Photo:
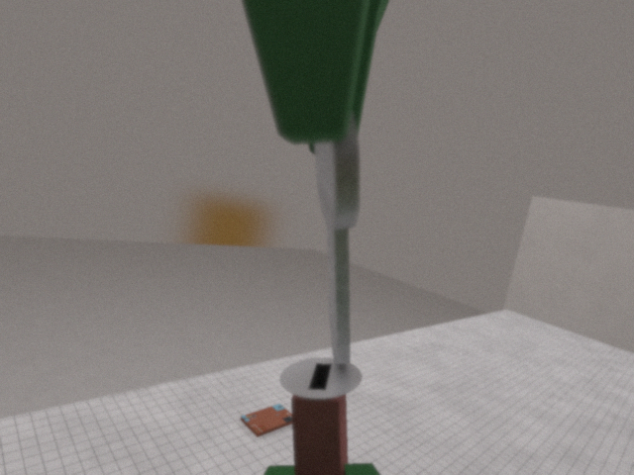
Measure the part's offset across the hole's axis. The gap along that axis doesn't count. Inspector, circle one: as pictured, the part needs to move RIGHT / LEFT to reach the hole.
Left

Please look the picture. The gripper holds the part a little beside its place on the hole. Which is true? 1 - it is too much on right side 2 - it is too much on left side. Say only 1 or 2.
1

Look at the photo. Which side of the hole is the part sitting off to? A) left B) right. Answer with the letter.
B

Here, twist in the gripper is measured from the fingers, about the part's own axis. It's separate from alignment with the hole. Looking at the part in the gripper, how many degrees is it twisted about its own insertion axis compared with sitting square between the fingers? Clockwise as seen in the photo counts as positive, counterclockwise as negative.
-16°

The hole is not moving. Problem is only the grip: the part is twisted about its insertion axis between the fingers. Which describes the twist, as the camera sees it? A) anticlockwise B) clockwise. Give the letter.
A

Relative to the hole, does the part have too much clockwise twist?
No.

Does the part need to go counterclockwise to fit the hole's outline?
No

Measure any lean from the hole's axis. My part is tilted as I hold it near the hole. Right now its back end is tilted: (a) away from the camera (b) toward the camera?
b

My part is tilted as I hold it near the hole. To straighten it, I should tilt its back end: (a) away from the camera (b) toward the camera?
a

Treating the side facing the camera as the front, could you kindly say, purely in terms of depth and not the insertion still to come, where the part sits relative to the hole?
Behind it

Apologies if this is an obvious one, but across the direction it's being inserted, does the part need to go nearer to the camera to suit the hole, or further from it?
nearer
